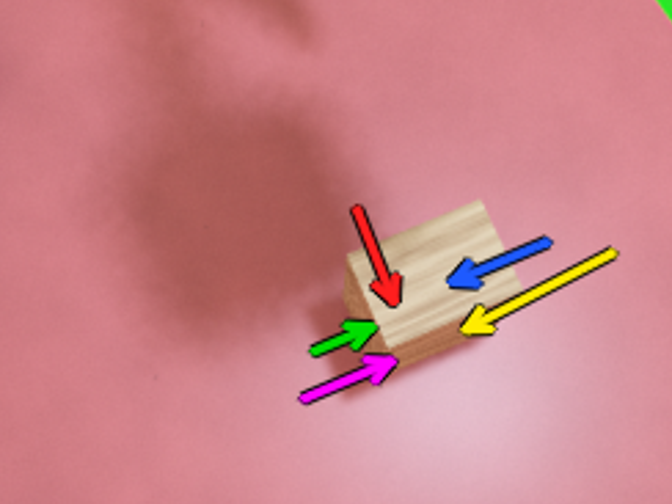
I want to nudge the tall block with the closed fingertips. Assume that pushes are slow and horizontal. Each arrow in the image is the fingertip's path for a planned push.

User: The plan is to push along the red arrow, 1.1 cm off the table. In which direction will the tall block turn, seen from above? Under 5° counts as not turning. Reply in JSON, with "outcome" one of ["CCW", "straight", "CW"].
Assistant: {"outcome": "CCW"}
